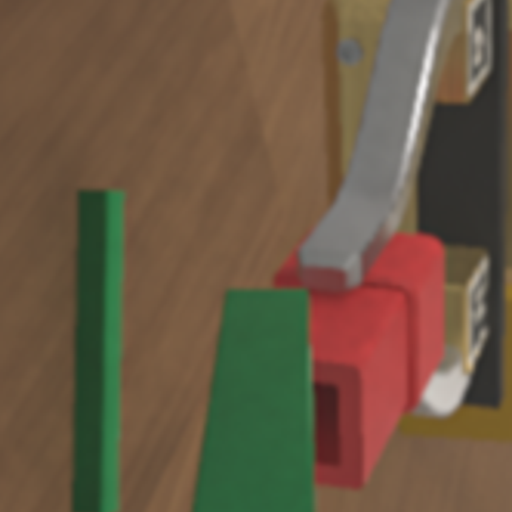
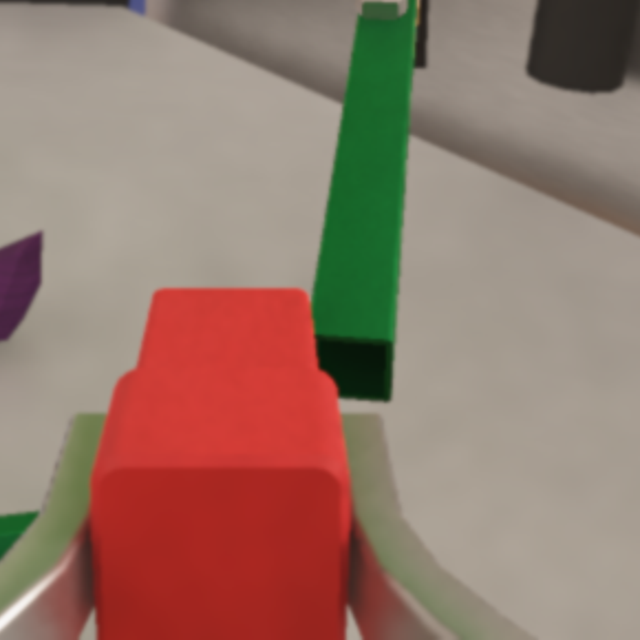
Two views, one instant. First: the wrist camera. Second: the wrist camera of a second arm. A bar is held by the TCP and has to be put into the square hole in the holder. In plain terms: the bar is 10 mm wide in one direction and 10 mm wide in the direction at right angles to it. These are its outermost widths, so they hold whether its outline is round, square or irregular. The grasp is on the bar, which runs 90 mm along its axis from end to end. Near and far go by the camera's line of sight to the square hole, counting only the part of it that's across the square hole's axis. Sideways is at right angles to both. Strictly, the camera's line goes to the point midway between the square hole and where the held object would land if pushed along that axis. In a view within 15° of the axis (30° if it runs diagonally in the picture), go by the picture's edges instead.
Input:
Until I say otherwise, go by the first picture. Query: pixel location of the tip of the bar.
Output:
(266, 328)
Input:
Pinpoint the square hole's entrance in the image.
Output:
(295, 420)
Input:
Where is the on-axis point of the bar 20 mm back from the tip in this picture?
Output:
(263, 387)
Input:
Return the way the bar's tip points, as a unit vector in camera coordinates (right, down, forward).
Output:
[-0.03, -0.23, 0.97]
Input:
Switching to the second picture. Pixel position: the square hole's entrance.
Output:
(230, 361)
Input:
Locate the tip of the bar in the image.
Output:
(348, 368)
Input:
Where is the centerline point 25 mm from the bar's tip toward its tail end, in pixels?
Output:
(364, 232)
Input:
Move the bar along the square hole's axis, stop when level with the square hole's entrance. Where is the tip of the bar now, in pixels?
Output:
(350, 378)
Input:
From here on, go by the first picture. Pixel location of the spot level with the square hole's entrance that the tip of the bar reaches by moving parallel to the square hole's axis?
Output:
(273, 319)
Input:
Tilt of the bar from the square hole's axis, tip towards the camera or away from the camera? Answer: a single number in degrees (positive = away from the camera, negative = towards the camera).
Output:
18
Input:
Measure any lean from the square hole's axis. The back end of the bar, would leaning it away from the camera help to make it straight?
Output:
Yes
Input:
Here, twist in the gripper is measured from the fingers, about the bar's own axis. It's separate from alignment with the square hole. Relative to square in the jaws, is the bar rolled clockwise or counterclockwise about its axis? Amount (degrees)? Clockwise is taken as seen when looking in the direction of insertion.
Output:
0°
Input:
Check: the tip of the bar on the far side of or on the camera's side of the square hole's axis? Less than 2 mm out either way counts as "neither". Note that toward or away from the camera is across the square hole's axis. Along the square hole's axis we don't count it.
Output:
camera's side
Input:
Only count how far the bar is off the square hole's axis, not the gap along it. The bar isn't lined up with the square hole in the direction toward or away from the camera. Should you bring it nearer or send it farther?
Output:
Farther
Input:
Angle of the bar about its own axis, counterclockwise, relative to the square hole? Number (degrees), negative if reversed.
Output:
-1
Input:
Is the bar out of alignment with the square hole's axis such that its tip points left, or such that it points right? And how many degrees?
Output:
11° left
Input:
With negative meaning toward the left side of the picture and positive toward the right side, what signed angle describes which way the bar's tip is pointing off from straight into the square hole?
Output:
-11°
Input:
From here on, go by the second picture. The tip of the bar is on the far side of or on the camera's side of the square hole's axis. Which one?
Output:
far side
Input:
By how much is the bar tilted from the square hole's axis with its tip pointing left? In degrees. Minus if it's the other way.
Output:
10
